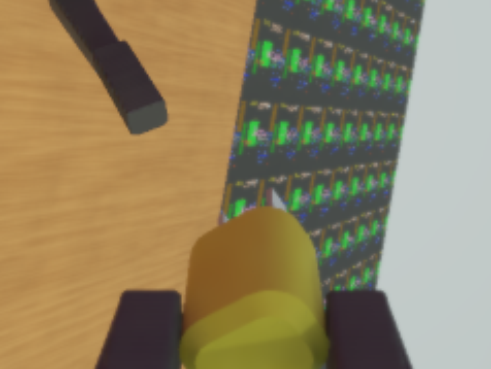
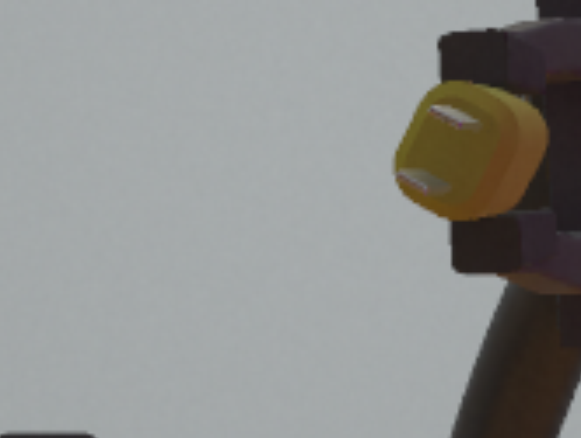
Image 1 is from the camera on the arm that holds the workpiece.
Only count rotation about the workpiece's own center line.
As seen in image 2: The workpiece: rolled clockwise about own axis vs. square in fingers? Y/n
Yes

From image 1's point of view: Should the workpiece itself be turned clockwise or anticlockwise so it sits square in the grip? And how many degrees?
31° clockwise

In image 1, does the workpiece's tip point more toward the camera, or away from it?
Away
